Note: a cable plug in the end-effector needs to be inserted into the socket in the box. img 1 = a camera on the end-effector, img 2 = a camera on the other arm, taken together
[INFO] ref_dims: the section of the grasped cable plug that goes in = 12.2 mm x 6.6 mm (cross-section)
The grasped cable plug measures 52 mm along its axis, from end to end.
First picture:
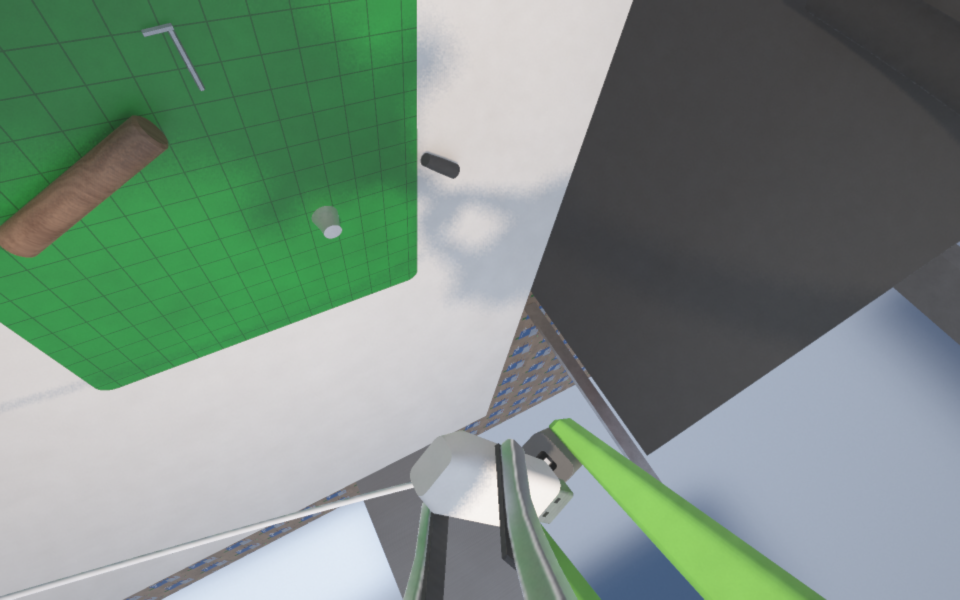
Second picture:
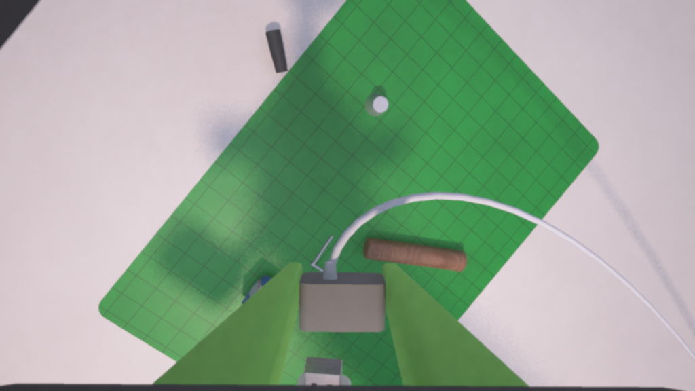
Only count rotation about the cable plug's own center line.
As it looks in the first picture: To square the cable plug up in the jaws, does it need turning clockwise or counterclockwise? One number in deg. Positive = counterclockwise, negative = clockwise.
-13
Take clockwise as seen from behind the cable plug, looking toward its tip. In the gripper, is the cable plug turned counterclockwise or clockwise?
counterclockwise
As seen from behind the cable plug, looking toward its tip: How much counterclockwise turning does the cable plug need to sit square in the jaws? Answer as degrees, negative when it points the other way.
-13
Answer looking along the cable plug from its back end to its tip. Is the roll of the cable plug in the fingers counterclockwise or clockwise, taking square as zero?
counterclockwise
